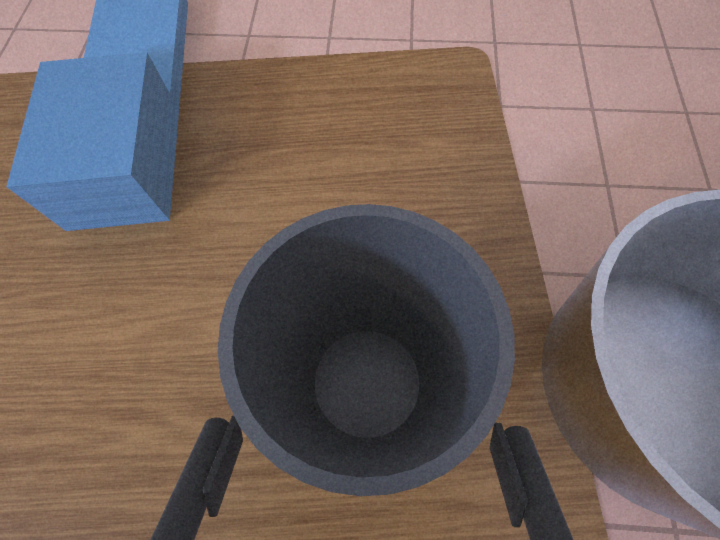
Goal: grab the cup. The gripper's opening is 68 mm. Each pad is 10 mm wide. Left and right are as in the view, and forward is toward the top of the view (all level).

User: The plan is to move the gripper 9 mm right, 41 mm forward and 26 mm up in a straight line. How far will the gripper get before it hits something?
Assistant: About 13 mm
